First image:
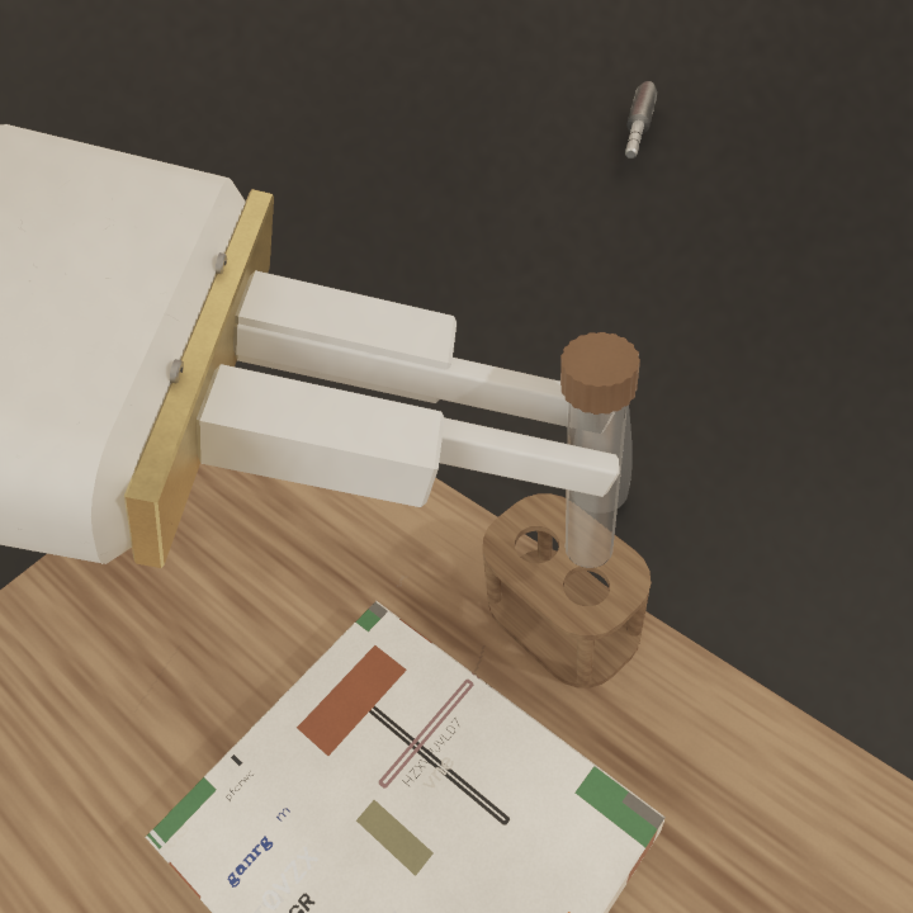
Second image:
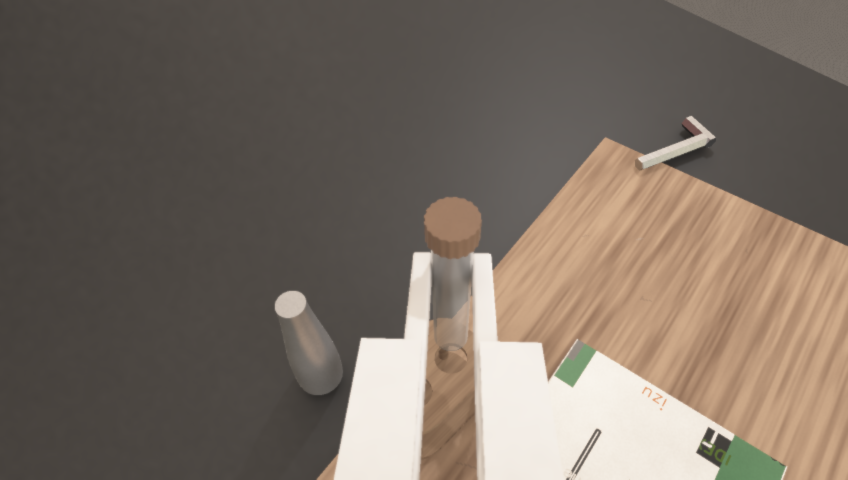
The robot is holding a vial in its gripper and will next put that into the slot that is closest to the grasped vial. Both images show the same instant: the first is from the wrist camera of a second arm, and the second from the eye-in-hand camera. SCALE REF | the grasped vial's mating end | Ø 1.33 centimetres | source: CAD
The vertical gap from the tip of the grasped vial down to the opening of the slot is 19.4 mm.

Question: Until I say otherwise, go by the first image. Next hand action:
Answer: It's lined up and straight, so slide it straight in.

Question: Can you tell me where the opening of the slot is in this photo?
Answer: (586, 585)

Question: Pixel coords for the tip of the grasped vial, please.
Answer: (588, 549)

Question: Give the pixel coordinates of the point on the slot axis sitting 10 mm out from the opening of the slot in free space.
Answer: (587, 568)

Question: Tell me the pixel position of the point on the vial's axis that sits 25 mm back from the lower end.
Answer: (592, 496)

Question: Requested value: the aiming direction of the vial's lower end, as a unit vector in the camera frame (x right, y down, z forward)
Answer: [0.09, 0.63, 0.77]

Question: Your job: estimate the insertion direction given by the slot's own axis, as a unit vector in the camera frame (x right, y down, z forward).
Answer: [0.08, 0.63, 0.77]

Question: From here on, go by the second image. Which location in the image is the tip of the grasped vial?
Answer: (450, 336)

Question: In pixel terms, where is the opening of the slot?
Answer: (450, 358)

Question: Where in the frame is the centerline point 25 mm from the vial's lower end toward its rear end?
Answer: (451, 304)

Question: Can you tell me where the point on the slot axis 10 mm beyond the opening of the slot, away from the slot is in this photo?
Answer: (451, 347)

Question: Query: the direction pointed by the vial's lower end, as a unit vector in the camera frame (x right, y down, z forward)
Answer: [0.03, 0.59, 0.80]

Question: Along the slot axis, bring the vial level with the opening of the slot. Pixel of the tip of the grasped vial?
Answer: (450, 358)

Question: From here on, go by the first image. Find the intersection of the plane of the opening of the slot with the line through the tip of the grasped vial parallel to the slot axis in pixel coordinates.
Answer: (586, 585)
